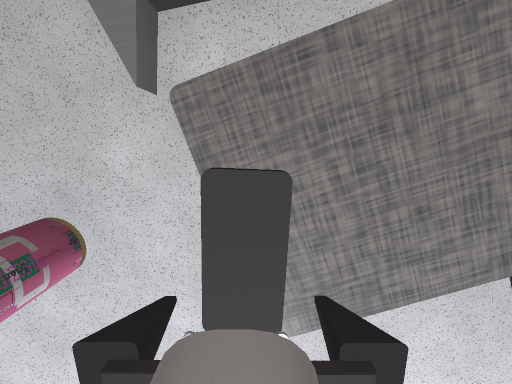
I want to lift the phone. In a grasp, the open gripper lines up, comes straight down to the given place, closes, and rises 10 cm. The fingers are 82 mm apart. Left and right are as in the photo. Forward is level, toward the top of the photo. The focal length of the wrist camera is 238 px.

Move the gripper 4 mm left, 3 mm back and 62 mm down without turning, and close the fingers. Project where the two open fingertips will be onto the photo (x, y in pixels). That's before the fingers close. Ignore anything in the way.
(196, 254) and (293, 254)

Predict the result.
It's held firmly, and lifts cleanly.
